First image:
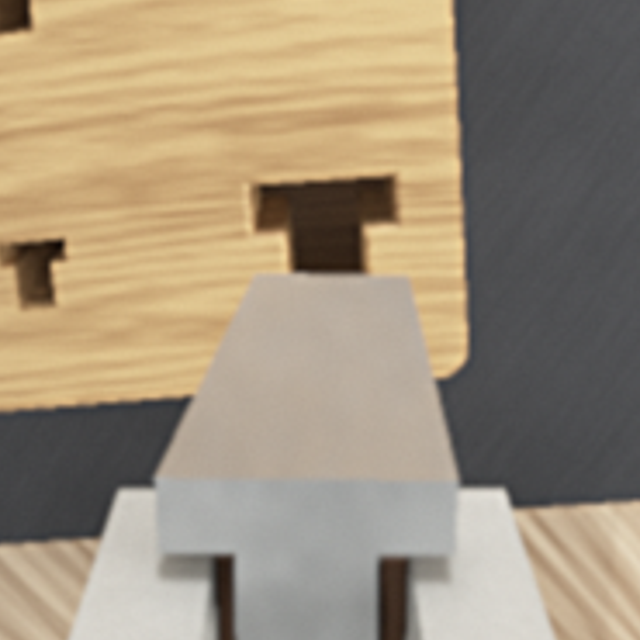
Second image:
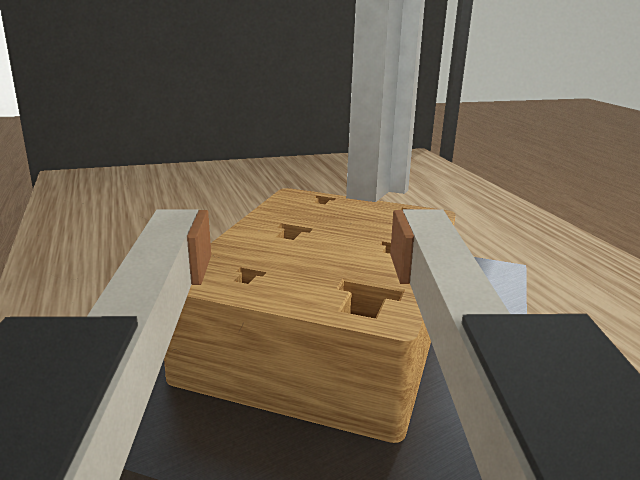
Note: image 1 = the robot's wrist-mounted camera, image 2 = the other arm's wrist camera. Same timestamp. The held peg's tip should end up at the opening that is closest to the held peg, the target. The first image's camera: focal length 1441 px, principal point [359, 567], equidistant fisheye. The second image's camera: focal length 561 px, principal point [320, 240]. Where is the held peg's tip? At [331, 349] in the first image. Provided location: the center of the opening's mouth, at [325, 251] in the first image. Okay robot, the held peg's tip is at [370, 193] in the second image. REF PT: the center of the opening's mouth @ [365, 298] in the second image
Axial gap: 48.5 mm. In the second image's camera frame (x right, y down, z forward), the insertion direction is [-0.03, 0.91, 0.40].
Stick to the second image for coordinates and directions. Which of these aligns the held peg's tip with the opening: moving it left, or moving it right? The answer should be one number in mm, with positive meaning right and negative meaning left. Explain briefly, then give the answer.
Leading end at [370, 193], opening at [365, 298]
Gap along the axis ≈ 48.5 mm
Pushed straight in, it lands at [362, 304]
Its miss has a component of 2.7 px left
Scale that way ≈ 2.41 px/mm
Offset = 2.7 / 2.41 = 1.1 mm
=> 1.1
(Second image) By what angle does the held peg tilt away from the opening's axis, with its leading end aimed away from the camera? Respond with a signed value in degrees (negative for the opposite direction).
-5
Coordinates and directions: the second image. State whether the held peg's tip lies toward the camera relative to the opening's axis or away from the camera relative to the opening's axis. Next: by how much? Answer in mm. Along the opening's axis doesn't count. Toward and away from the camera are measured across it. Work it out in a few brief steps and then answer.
Leading end at [370, 193], opening at [365, 298]
Gap along the axis ≈ 48.5 mm
Pushed straight in, it lands at [362, 304]
Its miss has a component of 6.5 px toward the camera
Scale that way ≈ 1.2 px/mm
Offset = 6.5 / 1.2 = 5.4 mm
=> toward, 5.4 mm
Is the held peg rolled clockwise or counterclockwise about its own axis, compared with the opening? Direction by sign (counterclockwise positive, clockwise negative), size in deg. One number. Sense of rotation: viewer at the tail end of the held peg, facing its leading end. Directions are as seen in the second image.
-4
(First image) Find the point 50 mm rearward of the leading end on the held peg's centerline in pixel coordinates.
[323, 429]
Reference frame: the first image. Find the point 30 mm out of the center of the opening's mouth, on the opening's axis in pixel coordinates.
[327, 287]
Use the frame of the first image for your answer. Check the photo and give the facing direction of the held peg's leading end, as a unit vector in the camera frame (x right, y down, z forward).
[0.00, -0.34, 0.94]
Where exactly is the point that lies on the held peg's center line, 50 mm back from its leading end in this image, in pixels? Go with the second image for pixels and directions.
[379, 53]
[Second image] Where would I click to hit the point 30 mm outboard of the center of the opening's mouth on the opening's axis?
[370, 232]
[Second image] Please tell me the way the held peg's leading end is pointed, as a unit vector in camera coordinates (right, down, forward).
[-0.03, 0.95, 0.32]
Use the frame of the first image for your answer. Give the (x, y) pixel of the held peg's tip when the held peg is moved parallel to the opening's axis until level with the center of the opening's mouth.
[328, 280]
